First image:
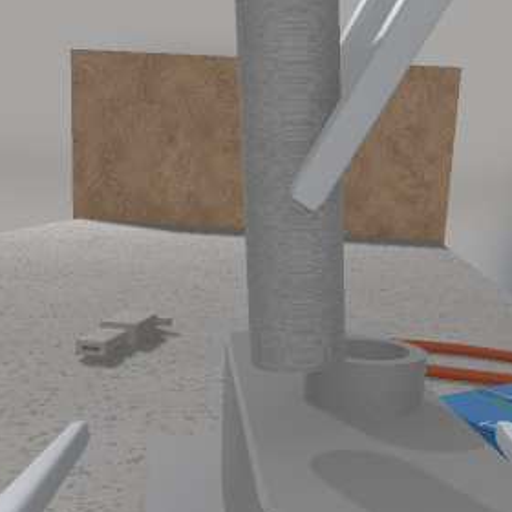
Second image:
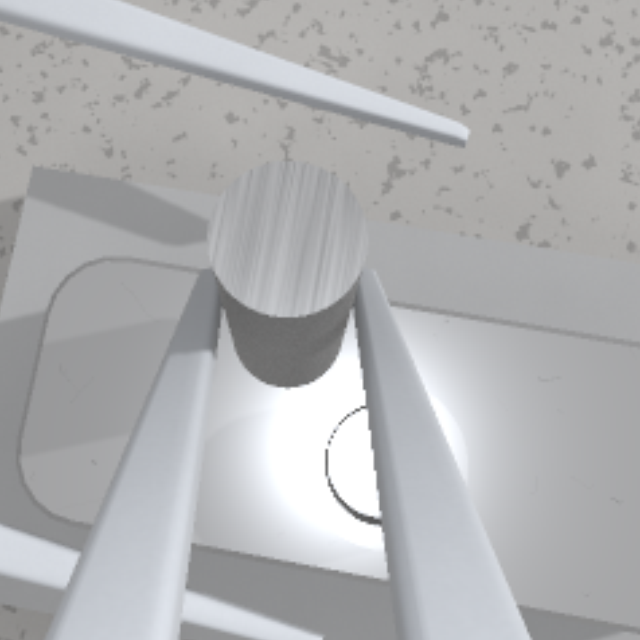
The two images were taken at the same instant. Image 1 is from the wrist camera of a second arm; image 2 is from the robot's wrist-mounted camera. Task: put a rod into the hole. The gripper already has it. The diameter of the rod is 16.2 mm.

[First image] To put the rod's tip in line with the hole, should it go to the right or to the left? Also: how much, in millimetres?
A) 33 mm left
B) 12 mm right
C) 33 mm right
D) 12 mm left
B

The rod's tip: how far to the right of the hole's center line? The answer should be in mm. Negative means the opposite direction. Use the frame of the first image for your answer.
-12

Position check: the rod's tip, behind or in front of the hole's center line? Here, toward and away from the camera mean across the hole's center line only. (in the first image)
in front

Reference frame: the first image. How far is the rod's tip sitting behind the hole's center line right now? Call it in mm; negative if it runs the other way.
-20

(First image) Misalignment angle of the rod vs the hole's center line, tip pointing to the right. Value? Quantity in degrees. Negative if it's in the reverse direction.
5

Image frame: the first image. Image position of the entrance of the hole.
x=365, y=348

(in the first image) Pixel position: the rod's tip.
x=297, y=361

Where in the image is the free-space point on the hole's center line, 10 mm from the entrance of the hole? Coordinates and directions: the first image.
x=369, y=298

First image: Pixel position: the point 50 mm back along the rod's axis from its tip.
x=288, y=50

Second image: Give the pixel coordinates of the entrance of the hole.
x=384, y=463

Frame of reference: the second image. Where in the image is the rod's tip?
x=287, y=332

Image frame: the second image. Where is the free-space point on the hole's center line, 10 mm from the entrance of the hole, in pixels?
x=386, y=464

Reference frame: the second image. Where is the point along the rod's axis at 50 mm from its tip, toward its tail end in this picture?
x=287, y=254

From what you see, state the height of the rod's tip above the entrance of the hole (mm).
2 mm

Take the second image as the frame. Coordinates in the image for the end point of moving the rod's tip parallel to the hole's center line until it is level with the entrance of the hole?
x=288, y=333

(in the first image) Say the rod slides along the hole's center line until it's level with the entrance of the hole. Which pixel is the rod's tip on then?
x=297, y=370

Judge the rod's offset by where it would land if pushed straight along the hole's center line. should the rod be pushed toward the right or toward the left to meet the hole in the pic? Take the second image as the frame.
toward the right

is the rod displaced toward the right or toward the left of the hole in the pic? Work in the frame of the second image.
toward the left
